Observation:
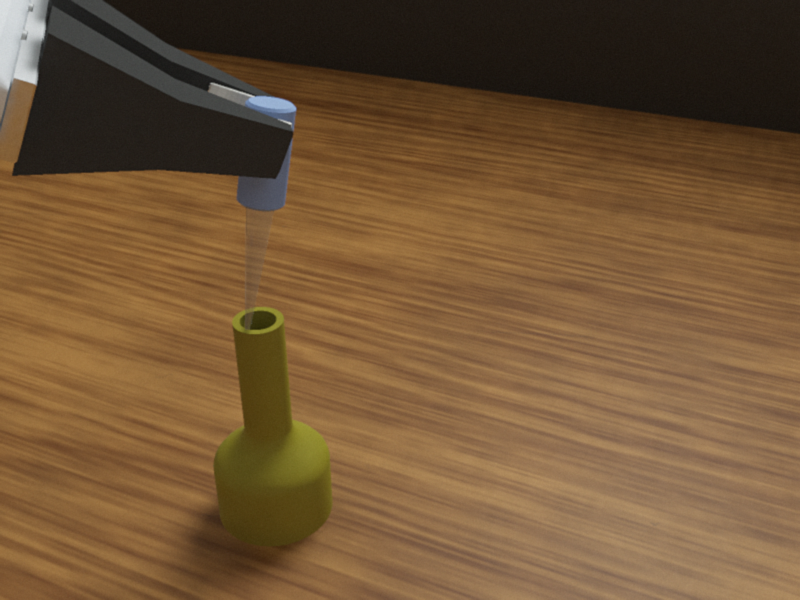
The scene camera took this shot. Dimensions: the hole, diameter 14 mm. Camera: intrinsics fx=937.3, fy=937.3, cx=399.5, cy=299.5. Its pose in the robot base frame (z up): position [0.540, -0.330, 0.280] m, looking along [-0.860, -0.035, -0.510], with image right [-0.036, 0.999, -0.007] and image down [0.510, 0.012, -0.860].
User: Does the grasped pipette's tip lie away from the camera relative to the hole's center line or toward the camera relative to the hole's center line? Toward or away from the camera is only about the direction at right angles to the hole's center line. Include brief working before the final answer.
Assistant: Lower end at [247, 328], hole at [258, 320]
Gap along the axis ≈ 0.3 mm
Pushed straight in, it lands at [247, 329]
Its miss has a component of 8.3 px toward the camera
Scale that way ≈ 1.4 px/mm
Offset = 8.3 / 1.4 = 5.9 mm
Answer: Toward

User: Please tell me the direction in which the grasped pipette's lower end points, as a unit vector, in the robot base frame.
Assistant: [0.10, -0.16, -0.98]

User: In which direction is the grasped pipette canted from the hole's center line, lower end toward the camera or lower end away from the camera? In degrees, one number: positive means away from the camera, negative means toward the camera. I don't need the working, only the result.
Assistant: -4

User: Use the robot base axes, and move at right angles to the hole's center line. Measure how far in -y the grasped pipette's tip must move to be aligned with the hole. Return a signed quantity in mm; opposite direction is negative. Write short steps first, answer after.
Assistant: Move right ≈ 4.2 mm, along [-0.22, 0.98, 0.00]
Move away from the camera ≈ 5.9 mm, along [-0.98, -0.22, 0.00]
y: 4.2 × 0.98 + 5.9 × -0.22 = 2.8 mm
Answer: -2.8

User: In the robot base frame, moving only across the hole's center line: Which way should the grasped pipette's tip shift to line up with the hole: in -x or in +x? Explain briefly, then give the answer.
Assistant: Move right ≈ 4.2 mm, along [-0.22, 0.98, 0.00]
Move away from the camera ≈ 5.9 mm, along [-0.98, -0.22, 0.00]
x: 4.2 × -0.22 + 5.9 × -0.98 = -6.7 mm
Answer: -x

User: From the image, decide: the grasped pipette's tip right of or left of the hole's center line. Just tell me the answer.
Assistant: Left

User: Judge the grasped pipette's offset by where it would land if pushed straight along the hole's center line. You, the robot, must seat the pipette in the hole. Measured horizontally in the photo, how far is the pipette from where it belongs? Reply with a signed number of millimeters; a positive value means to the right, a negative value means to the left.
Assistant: -4.2 mm

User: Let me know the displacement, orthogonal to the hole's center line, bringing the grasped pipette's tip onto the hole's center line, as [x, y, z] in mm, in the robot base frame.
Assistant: [-6.7, 2.8, 0.0]

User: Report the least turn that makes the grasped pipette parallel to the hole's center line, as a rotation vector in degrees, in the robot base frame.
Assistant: [9, 6, 0]

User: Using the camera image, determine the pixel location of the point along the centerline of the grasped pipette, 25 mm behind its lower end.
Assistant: [253, 267]

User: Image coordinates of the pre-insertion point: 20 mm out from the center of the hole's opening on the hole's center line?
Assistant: [253, 273]

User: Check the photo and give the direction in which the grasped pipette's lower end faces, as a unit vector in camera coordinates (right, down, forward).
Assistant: [-0.16, 0.89, 0.42]

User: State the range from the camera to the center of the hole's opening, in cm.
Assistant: 35.8 cm

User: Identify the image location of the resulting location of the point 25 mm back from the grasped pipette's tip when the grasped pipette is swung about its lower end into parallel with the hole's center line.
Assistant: [241, 269]
